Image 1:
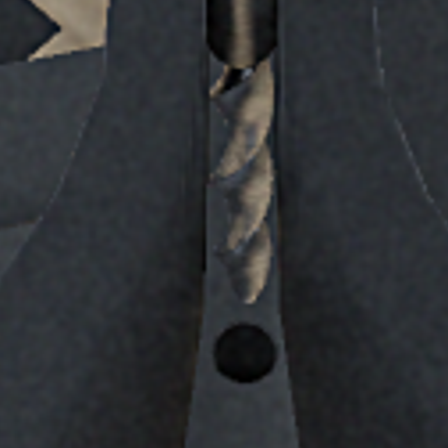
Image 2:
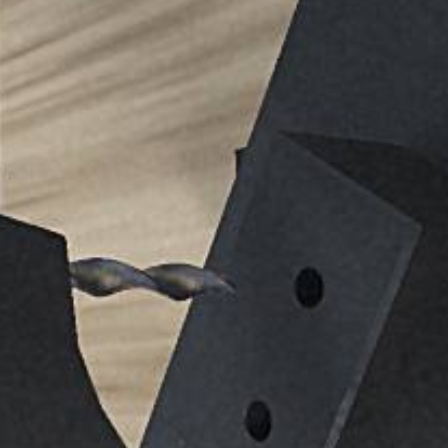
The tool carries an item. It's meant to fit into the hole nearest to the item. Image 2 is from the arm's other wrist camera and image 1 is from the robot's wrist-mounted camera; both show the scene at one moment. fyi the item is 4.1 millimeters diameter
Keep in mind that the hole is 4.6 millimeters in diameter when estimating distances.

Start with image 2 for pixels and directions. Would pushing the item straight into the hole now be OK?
Yes. It's lined up and straight, so push it straight in.
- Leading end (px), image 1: [241, 277]
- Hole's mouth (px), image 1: [244, 351]
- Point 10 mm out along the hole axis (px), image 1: [244, 289]
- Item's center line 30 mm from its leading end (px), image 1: [241, 47]
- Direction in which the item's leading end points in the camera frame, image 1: [0.00, 0.65, 0.76]
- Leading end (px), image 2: [224, 284]
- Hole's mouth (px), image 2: [307, 287]
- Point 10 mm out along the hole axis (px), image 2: [238, 284]
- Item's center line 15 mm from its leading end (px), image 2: [111, 278]
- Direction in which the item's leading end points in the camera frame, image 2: [0.87, 0.12, 0.48]
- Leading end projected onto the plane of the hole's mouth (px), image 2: [306, 289]
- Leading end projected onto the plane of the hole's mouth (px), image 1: [242, 351]
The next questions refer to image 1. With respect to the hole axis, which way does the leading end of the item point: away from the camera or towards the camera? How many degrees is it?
0 deg
